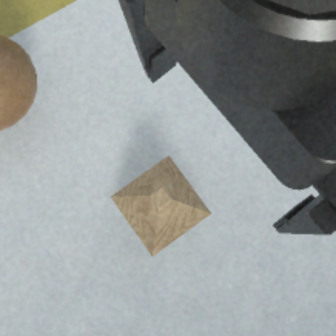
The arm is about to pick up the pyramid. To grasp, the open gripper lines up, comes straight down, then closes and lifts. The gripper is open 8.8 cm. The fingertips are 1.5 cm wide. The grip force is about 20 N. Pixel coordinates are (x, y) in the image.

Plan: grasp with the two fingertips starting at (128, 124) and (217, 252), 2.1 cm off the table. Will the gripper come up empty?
No
